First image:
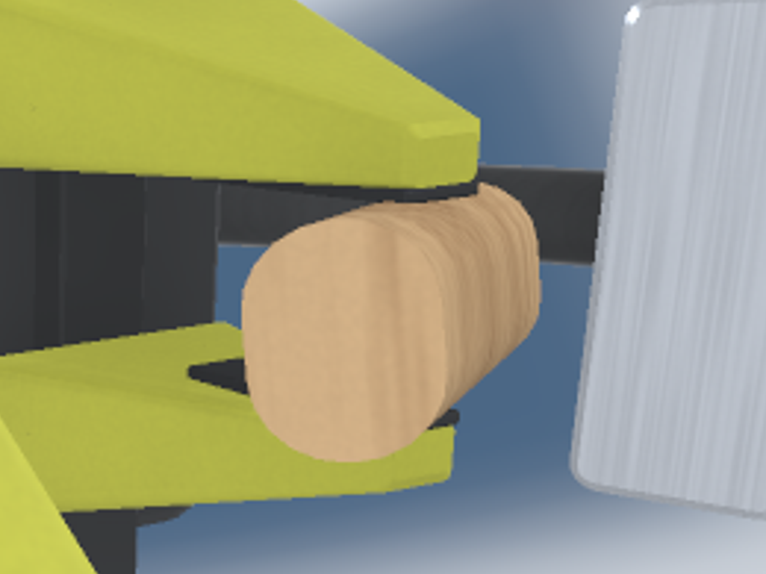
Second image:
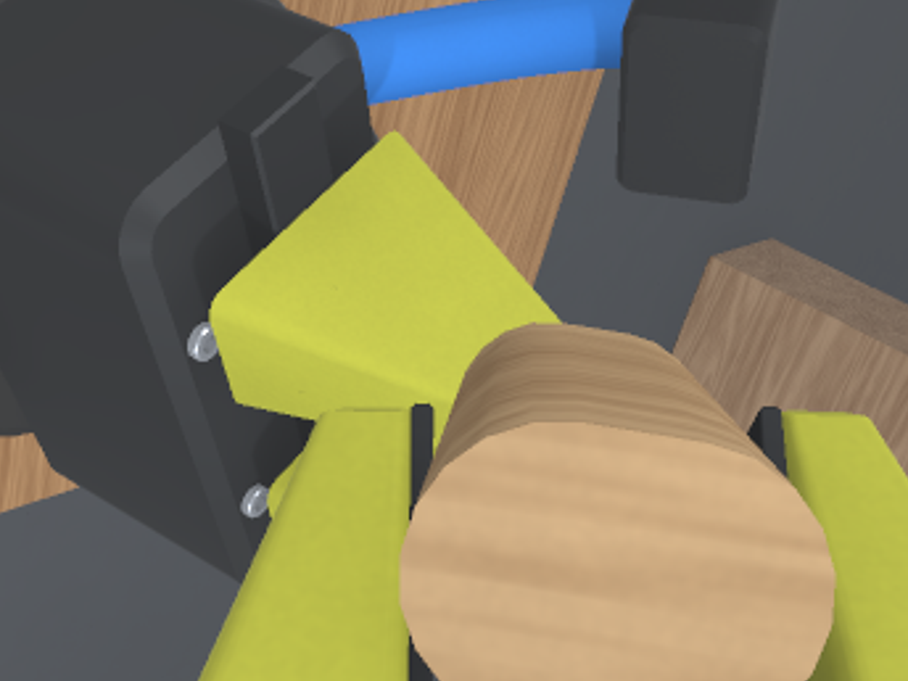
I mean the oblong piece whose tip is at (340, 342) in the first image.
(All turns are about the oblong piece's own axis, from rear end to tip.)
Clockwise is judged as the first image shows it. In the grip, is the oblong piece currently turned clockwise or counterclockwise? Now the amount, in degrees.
counterclockwise, 8°
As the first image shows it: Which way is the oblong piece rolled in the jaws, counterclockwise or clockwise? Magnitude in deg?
counterclockwise, 8°
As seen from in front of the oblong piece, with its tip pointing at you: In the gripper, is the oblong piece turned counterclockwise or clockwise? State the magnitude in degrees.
counterclockwise, 8°
